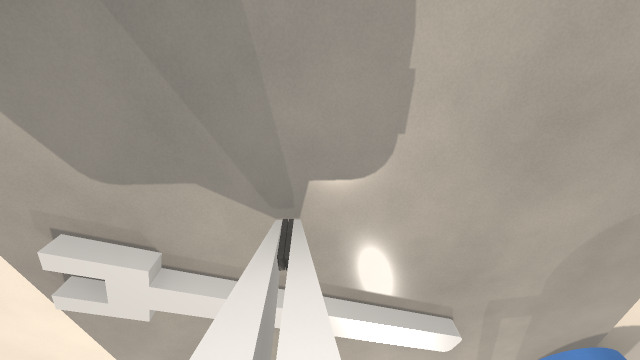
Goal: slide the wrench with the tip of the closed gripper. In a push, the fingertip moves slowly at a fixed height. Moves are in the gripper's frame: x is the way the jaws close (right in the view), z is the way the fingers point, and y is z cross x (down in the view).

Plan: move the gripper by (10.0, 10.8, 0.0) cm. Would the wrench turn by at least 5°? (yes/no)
yes

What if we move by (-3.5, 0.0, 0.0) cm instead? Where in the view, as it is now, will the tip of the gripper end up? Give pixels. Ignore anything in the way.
(201, 227)

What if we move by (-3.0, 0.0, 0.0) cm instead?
(214, 227)
